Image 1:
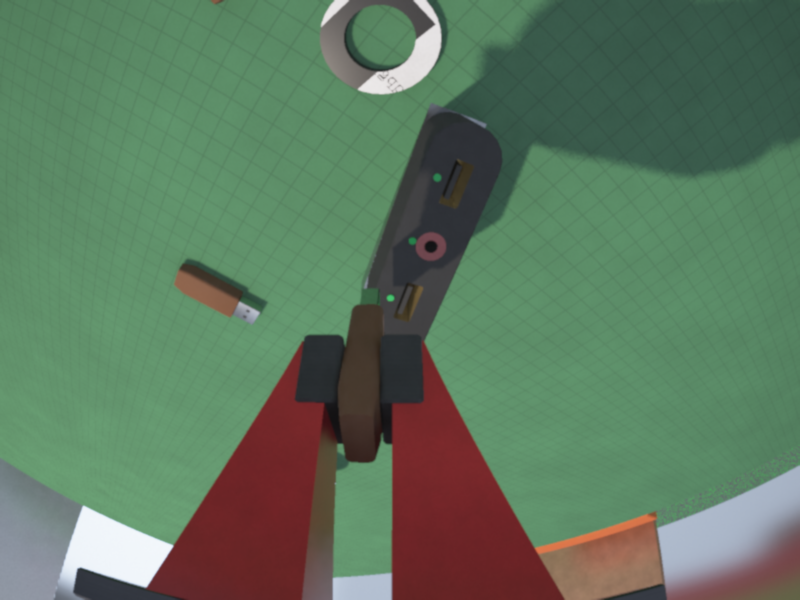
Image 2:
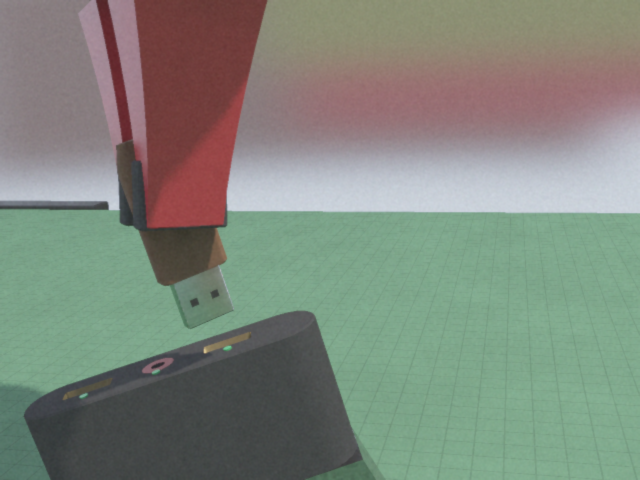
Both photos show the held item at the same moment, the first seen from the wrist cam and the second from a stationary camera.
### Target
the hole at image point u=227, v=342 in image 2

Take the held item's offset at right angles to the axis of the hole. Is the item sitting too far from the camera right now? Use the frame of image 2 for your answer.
No
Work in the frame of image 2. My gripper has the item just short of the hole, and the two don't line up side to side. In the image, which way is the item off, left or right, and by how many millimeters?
Left, 2.2 mm
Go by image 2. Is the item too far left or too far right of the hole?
left
